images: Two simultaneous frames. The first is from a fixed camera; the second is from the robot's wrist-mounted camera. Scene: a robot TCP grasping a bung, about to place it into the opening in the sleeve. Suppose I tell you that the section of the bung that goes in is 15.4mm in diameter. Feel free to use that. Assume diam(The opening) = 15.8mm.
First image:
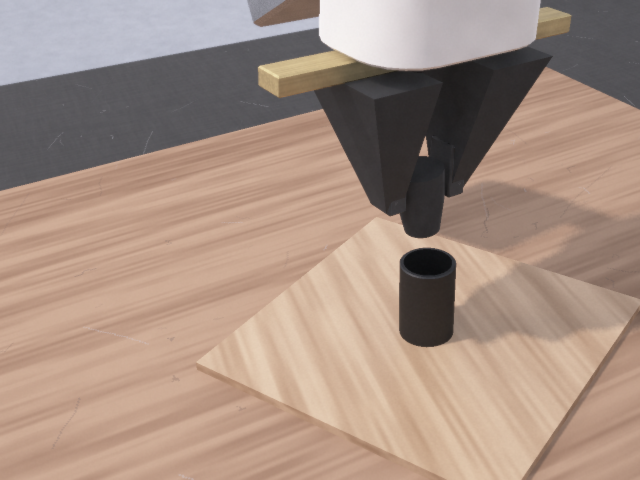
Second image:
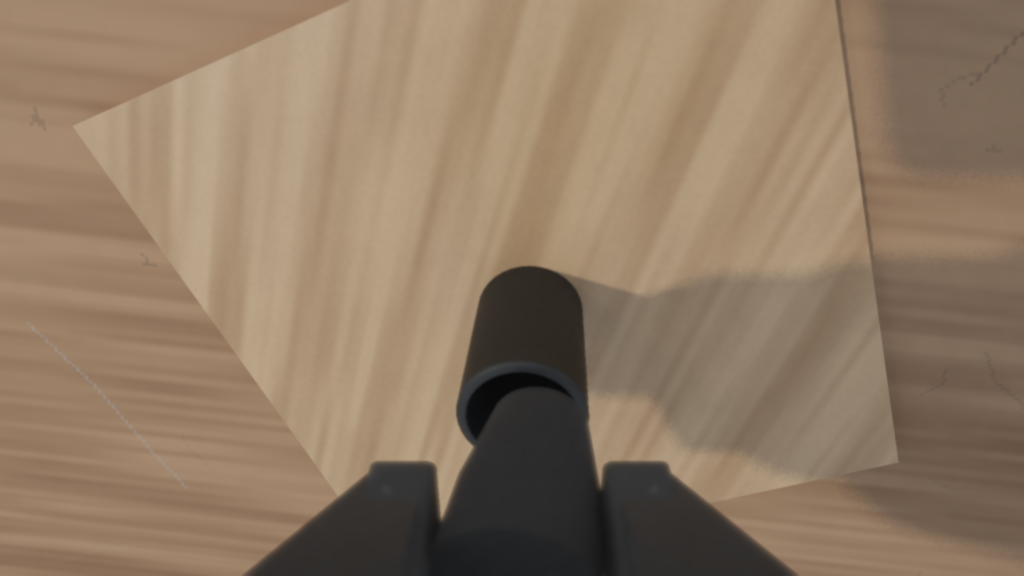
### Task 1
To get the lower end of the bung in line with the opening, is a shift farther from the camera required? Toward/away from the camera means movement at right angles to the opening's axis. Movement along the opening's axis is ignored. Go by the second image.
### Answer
Yes
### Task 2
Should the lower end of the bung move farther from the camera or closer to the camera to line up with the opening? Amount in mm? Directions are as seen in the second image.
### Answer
Farther, 6.5 mm
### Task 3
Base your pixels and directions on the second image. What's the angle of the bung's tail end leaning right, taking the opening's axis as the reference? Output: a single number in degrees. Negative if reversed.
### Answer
-5.1
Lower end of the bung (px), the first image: [422, 228]
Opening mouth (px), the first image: [427, 262]
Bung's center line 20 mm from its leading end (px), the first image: [418, 175]
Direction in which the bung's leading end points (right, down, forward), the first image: [0.12, 0.82, 0.56]
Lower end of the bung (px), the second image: [540, 426]
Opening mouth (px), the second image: [522, 418]
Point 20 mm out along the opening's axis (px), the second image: [513, 538]
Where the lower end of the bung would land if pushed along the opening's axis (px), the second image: [541, 381]
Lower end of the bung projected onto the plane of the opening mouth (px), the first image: [421, 250]
